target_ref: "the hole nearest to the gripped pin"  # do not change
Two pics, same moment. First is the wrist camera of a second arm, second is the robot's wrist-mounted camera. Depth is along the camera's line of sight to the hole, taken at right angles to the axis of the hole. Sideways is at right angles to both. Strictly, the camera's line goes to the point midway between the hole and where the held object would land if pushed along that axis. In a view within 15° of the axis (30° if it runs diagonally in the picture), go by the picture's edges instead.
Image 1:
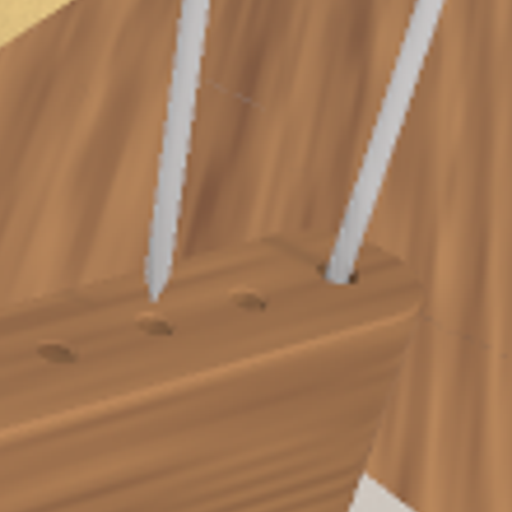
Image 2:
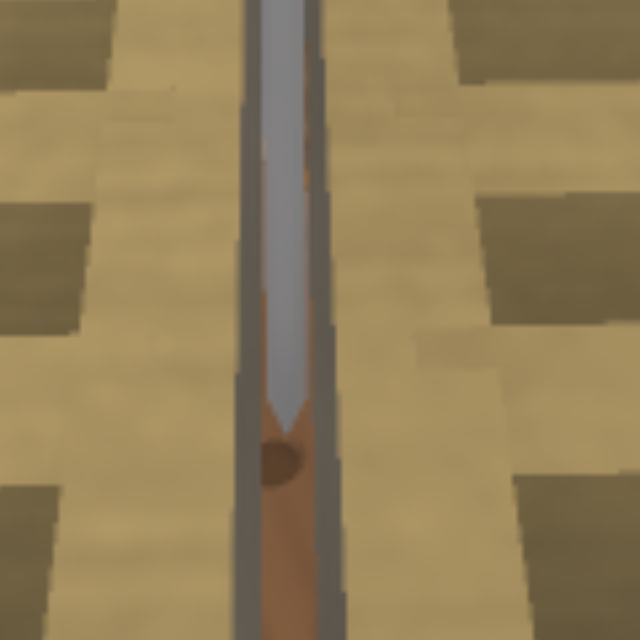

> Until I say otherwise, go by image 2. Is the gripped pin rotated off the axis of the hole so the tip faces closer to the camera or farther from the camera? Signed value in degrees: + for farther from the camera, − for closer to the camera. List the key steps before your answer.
If it were straight, the gripped pin would be seen about 43° from end-on
It's seen about 34° from end-on
Its top leans 43 - 34 = 9° closer to the camera, so its tip points farther from the camera
So: 9
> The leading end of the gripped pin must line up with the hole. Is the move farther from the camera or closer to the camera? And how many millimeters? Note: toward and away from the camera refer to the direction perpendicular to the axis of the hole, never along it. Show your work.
Image 2: tip at (286, 431), hole at (271, 458)
Image 1: tip at (153, 300), hole at (154, 324)
Let g be the gap along the axis, d the offset away from image 2's camera, and s the offset to the right in image 2
s ≈ 0.9 mm
In image 2 it looks 1.2 mm out along the axis: 0.67 g + 0.74 d = 1.2
In image 1 it looks -0.6 mm across the axis (right is positive): 0.83 d + 0.56 s = -0.6
Solving: g = 3.3 mm, d = -1.3 mm
So: farther, 1.3 mm
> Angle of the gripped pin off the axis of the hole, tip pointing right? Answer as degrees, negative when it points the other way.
-3
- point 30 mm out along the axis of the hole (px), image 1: (242, 24)
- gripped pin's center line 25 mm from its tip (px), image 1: (187, 62)
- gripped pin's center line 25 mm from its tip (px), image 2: (283, 95)
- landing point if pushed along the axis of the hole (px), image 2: (291, 478)
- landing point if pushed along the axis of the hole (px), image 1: (144, 331)
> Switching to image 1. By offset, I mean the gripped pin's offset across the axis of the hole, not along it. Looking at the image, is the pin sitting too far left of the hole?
Yes
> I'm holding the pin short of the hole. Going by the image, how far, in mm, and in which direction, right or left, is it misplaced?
0.6 mm, left
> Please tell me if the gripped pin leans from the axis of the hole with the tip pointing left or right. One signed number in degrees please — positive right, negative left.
6
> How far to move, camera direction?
1.6 mm away from the camera.
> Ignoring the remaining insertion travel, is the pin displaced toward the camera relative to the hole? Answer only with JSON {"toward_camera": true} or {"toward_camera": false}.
{"toward_camera": true}
